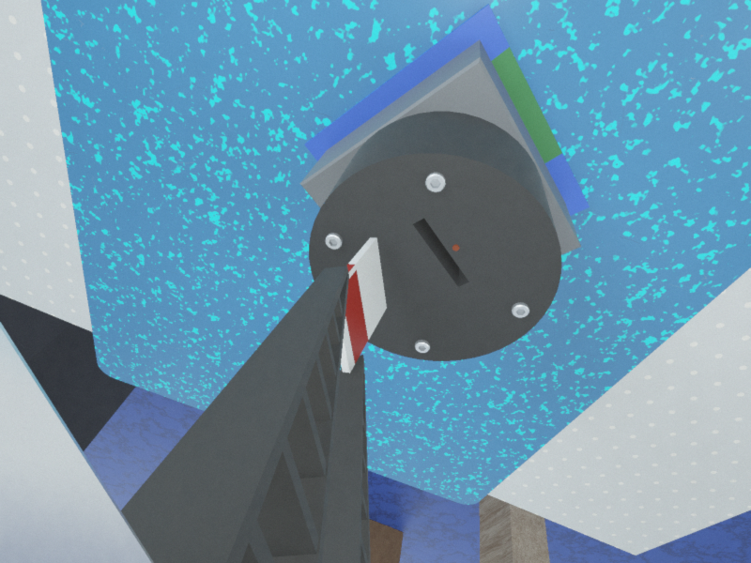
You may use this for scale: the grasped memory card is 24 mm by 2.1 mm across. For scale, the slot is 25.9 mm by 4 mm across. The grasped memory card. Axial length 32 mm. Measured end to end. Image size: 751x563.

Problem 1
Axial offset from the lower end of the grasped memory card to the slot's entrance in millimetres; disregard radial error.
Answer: 5.0 mm
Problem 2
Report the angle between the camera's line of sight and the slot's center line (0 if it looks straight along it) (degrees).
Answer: 33
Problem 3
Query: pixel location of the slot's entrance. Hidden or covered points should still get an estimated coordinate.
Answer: (441, 254)
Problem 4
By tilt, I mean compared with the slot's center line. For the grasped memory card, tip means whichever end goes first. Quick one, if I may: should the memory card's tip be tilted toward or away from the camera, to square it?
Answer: Toward
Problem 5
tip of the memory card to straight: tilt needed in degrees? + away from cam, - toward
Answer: -6°
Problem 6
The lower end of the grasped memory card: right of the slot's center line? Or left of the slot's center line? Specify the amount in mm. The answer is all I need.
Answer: 17.2 mm left
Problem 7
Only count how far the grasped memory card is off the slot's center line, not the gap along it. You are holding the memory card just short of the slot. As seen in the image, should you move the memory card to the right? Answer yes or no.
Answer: Yes
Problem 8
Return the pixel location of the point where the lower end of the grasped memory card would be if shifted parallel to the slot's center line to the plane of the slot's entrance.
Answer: (381, 264)
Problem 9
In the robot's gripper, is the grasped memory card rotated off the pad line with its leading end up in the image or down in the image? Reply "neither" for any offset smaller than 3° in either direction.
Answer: neither
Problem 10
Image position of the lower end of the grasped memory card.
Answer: (378, 273)
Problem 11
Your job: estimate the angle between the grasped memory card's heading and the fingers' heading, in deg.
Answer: 18
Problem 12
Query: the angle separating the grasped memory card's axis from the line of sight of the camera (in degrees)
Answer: 34
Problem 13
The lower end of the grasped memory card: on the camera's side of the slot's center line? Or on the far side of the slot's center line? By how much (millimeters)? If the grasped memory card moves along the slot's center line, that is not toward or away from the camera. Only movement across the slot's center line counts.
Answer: 8.6 mm to the far side
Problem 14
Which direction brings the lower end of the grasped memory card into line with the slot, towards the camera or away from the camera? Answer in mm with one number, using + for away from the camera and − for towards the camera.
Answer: -8.6
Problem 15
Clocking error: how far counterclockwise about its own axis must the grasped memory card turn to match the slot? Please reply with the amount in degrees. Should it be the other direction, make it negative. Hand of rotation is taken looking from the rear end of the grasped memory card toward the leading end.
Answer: 27
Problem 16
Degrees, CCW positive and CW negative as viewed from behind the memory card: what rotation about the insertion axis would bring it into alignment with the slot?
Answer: 27°
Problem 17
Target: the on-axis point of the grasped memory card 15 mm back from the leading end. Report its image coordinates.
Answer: (362, 298)
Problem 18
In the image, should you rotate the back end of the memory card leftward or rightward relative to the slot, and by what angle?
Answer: Rightward, 8°
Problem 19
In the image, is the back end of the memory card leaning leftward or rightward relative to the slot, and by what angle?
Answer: Leftward, 8°
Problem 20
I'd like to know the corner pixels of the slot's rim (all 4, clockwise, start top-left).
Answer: (412, 224), (424, 218), (469, 282), (458, 286)
